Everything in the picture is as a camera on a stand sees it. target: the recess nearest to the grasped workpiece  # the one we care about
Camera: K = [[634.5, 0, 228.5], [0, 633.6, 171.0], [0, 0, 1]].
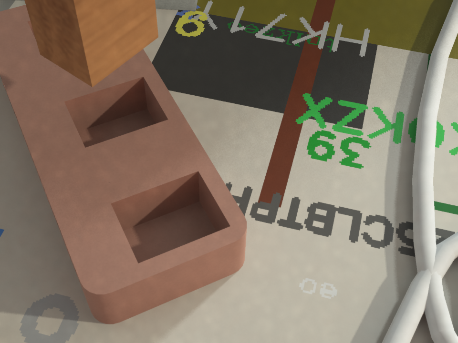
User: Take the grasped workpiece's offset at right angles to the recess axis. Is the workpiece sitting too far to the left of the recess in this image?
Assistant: Yes

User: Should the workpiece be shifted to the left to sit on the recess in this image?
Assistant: No

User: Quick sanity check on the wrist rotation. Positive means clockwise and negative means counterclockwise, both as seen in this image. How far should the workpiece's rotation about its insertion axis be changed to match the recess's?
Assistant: 25.8°

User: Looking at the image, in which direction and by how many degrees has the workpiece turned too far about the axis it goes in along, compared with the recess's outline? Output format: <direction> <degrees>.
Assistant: counterclockwise 25.8
